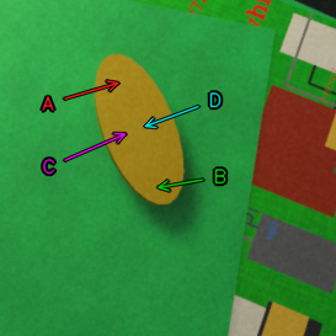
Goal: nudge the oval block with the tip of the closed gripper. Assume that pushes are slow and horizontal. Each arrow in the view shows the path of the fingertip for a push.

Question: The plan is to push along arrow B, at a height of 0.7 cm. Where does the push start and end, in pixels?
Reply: From (202, 179) to (158, 187)

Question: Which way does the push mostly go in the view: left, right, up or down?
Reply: left

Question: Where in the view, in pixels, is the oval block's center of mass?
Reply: (137, 129)

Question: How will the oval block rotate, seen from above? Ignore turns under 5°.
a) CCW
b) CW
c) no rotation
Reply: b
